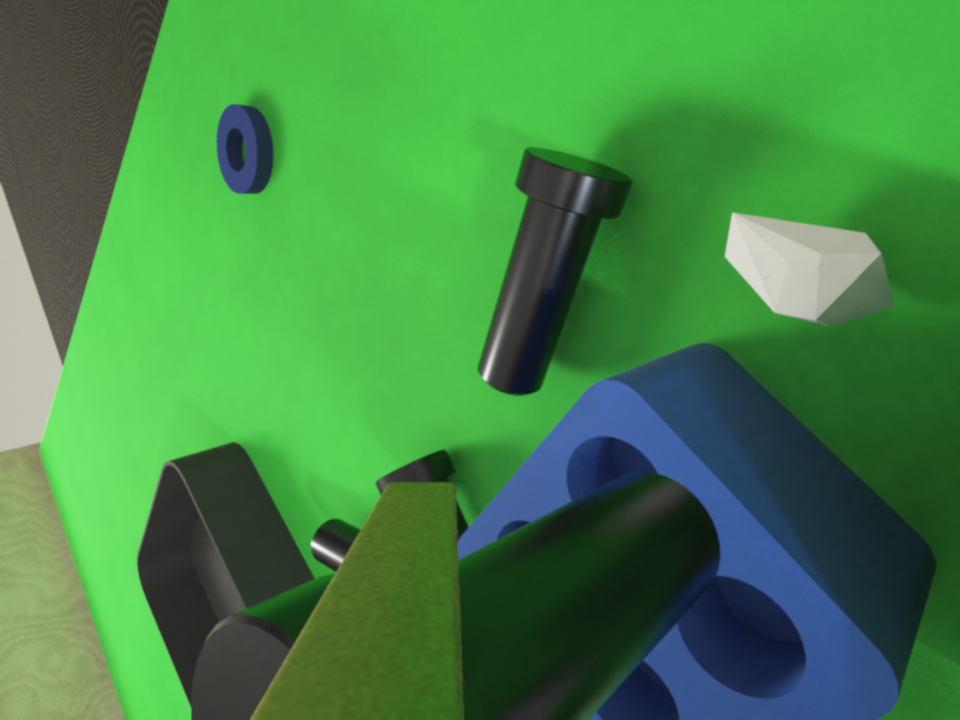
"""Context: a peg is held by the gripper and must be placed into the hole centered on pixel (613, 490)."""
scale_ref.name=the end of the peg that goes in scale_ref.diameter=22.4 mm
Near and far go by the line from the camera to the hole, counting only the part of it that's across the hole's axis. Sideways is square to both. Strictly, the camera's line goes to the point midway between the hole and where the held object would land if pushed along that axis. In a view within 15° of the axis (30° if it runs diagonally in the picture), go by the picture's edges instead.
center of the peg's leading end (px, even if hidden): [657, 533]
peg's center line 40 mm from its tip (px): [519, 637]
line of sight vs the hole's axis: 37.9°
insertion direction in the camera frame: [0.68, -0.18, 0.71]
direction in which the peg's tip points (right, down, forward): [0.65, -0.08, 0.76]
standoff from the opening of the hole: 24.6 mm
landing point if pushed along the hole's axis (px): [713, 485]

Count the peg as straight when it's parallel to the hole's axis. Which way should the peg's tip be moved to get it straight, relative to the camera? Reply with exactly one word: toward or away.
toward

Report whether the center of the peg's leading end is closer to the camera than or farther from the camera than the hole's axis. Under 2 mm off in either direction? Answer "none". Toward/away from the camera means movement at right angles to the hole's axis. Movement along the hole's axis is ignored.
closer

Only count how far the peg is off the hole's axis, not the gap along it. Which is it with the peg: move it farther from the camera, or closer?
Move it farther from the camera, 21.0 mm.
